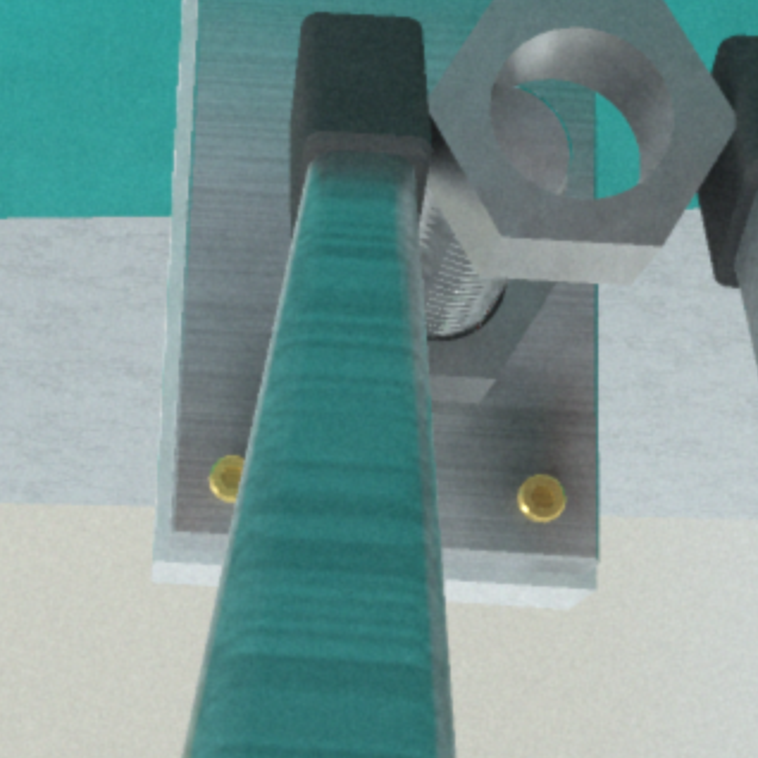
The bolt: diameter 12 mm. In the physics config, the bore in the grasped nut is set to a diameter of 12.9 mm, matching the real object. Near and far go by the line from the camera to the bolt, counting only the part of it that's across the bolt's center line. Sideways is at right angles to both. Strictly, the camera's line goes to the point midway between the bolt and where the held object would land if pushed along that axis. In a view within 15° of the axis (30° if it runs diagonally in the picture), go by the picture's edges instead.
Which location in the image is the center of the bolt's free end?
[498, 150]
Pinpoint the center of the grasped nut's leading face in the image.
[553, 159]
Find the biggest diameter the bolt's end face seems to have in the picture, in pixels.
152
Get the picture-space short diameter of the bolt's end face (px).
139
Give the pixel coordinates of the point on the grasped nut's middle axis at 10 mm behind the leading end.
[580, 113]
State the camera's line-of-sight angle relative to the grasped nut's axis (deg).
22
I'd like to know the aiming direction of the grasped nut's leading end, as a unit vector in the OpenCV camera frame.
[0.02, 0.31, 0.95]
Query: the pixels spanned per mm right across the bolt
13.2
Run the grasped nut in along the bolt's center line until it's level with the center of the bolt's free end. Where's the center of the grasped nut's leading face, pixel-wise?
[546, 171]
